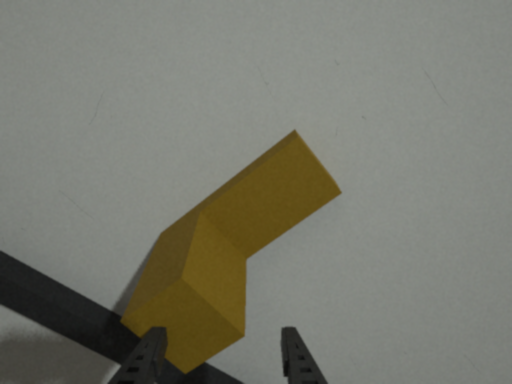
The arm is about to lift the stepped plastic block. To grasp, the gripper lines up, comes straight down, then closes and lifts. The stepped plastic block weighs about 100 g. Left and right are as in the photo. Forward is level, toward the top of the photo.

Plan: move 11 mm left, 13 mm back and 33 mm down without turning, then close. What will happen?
It slips out as the fingers close.
